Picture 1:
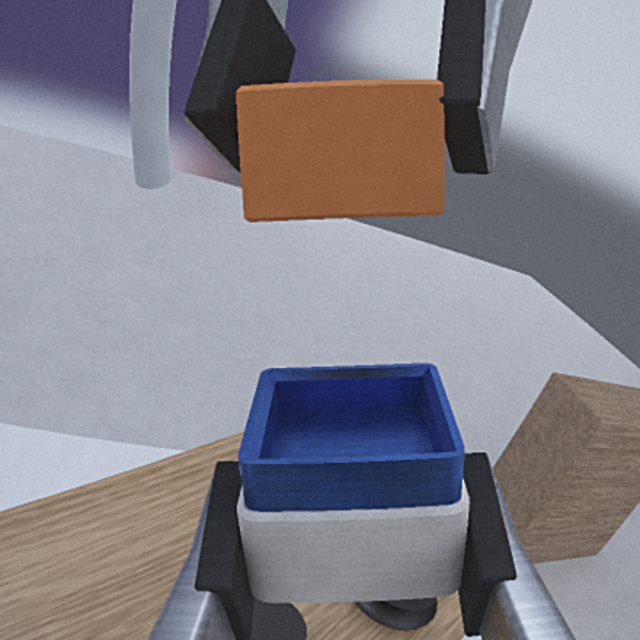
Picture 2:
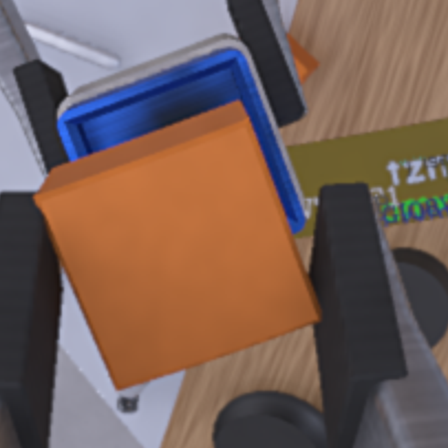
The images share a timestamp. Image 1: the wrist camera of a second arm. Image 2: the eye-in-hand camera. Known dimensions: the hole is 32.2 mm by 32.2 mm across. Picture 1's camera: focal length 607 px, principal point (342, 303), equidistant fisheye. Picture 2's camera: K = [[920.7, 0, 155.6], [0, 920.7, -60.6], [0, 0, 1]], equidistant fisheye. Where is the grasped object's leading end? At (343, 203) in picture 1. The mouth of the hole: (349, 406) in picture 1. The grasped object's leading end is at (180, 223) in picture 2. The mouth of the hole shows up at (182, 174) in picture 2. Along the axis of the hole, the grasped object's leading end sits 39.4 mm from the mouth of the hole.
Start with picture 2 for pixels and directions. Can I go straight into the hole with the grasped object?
Yes. It's lined up and straight, so guide it straight in.
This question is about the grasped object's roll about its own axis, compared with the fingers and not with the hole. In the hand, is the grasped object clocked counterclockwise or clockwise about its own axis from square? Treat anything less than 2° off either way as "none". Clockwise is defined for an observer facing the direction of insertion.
counterclockwise
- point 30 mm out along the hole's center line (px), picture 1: (344, 255)
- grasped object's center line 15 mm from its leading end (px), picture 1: (340, 116)
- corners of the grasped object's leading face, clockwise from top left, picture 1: (270, 195), (415, 190), (438, 215), (250, 222)
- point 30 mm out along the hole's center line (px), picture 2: (183, 212)
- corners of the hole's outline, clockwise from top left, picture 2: (75, 126), (231, 68), (288, 219), (134, 275)
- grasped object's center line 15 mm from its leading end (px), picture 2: (180, 251)
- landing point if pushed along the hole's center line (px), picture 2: (180, 171)
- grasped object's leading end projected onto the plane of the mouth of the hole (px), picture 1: (350, 408)
